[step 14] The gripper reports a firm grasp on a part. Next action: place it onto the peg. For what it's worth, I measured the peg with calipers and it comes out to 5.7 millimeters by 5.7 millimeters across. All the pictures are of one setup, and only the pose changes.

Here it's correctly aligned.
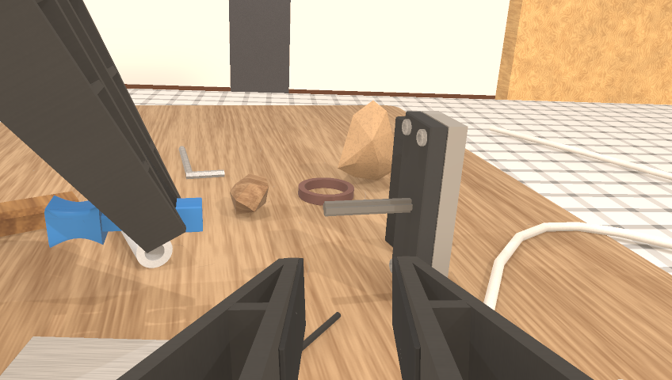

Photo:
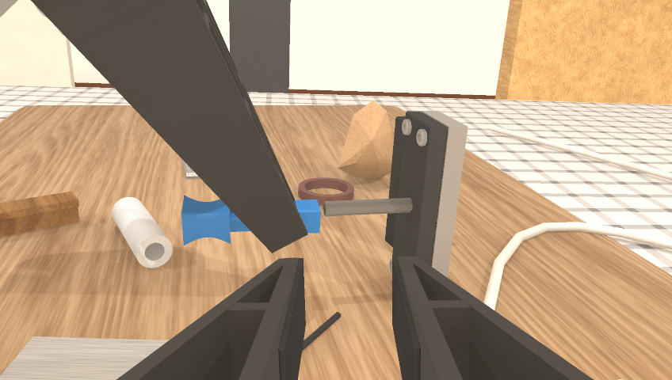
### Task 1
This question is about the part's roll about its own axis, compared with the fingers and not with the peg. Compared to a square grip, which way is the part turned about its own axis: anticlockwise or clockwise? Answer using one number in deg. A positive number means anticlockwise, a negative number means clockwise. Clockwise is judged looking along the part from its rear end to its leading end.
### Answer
0

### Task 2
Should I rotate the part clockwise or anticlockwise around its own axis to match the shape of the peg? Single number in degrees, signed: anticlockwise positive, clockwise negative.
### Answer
6

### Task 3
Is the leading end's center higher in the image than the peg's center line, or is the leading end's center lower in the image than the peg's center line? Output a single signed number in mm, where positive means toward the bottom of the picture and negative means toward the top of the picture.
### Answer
3

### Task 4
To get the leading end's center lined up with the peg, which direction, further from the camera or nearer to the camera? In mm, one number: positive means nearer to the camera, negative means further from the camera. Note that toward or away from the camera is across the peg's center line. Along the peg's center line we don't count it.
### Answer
1

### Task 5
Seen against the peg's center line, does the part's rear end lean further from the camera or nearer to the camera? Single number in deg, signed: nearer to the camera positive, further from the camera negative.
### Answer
-3
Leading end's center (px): (318, 216)
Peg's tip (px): (324, 208)

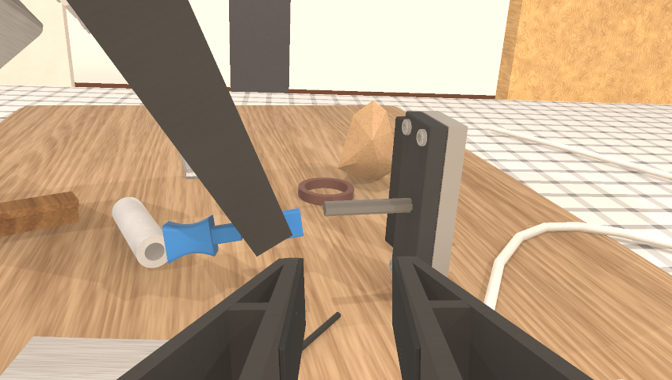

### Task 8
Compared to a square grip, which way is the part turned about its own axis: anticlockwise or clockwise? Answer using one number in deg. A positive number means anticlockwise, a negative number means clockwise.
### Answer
0

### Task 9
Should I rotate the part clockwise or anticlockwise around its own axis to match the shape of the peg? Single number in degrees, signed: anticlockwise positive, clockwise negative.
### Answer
-17

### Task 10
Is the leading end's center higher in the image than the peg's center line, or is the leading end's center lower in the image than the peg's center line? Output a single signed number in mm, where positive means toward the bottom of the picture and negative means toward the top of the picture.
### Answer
5

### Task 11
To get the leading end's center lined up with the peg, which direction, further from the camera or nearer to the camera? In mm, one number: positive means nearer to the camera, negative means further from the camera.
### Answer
2

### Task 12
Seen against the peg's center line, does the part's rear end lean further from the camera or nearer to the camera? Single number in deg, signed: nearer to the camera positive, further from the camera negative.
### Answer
-8
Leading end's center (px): (301, 221)
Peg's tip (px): (324, 208)

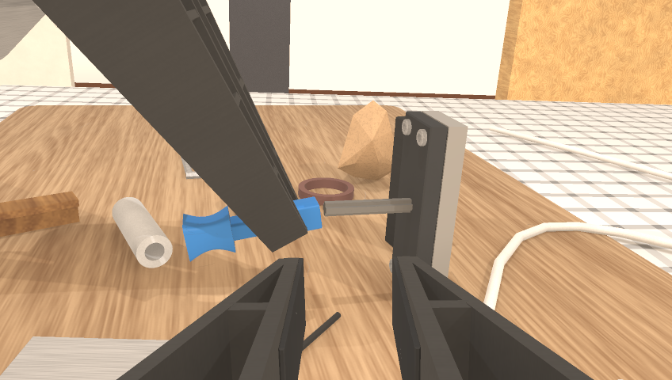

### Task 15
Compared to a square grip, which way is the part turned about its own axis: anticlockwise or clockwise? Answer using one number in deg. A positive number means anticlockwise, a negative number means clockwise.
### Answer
-1

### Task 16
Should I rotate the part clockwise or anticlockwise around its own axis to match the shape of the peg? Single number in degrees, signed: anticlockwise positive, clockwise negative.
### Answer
0

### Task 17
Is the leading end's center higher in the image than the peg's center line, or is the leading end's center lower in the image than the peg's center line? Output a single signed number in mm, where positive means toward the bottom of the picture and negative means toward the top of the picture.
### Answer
1

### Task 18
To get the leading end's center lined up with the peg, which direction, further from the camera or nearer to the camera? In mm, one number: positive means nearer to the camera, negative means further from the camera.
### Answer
2

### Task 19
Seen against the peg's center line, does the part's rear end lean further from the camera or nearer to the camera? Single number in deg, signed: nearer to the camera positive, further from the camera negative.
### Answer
-4
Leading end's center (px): (318, 212)
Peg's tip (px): (324, 208)

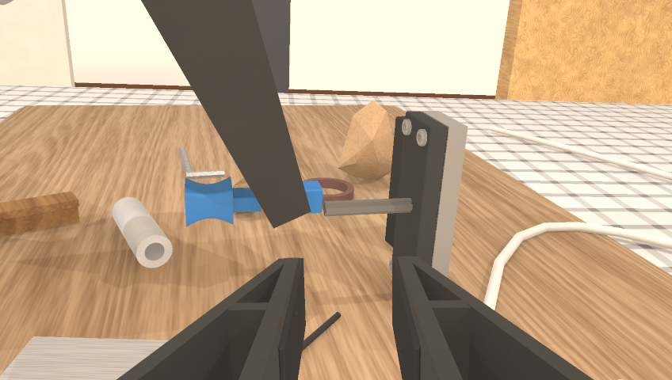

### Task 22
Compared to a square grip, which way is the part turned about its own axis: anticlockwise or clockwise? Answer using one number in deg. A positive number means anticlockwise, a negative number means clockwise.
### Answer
-8

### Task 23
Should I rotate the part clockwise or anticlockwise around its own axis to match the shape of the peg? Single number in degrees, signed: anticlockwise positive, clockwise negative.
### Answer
2

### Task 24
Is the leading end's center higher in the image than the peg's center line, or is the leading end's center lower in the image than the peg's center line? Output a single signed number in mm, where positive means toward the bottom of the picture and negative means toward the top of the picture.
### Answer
-5

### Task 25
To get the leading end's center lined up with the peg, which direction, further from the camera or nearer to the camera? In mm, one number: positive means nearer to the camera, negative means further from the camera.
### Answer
2

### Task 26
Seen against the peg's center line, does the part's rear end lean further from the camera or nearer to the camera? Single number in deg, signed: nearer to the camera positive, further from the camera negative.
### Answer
0
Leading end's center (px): (319, 196)
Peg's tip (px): (324, 208)

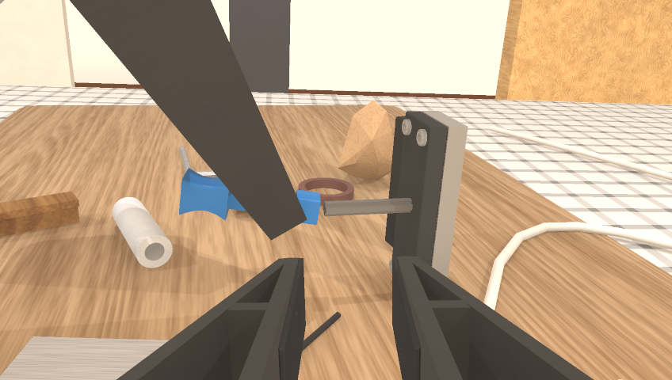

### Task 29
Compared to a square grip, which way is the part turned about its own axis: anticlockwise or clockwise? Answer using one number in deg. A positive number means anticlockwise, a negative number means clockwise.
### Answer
-1

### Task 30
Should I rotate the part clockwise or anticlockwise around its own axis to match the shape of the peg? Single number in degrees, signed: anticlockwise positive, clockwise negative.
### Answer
0

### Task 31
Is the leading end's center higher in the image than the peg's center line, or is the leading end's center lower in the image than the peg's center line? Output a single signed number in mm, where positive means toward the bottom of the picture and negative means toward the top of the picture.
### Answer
0

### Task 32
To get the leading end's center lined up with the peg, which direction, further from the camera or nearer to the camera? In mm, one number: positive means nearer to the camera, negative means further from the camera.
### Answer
-2

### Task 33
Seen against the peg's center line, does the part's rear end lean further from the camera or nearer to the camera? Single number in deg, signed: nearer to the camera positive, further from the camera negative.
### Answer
-6
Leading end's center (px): (318, 208)
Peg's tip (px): (324, 208)

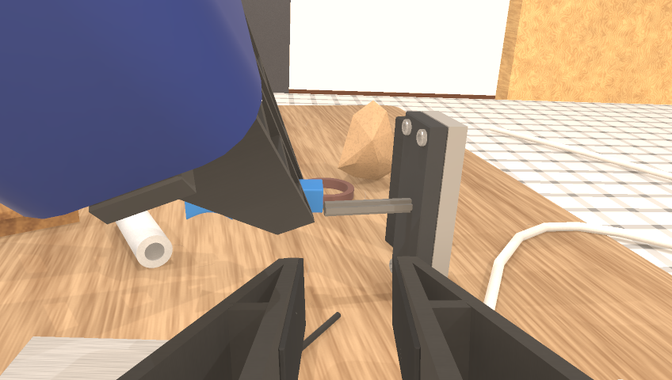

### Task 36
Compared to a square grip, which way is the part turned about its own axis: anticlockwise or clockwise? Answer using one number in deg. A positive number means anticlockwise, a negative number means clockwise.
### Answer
33

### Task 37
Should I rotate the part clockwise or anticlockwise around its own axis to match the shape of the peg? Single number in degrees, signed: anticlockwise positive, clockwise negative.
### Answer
5

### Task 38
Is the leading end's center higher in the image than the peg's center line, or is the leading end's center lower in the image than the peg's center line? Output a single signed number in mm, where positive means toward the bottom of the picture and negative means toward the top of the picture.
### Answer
-5

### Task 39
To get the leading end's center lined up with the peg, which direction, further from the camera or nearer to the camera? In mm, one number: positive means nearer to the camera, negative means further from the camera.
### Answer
-2

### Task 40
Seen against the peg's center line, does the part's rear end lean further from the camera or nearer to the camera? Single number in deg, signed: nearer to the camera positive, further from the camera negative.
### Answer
-9
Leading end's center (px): (322, 195)
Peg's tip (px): (324, 208)

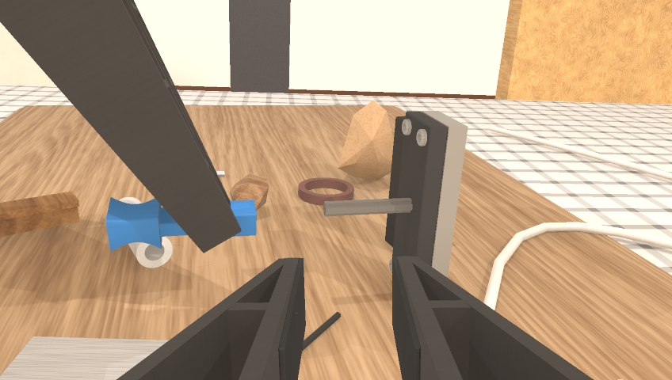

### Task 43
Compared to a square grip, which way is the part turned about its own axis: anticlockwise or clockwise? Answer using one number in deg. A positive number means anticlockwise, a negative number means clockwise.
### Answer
-22

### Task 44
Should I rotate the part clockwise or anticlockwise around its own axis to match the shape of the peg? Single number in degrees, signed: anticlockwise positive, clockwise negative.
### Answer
13

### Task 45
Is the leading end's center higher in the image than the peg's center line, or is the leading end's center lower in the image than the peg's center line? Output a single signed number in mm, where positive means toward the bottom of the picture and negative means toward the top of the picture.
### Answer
2

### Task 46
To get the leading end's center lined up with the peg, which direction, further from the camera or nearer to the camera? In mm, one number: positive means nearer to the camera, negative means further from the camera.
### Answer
-1

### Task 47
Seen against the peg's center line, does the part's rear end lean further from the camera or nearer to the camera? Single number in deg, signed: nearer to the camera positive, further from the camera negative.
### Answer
0
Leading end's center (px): (255, 217)
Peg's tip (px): (324, 208)
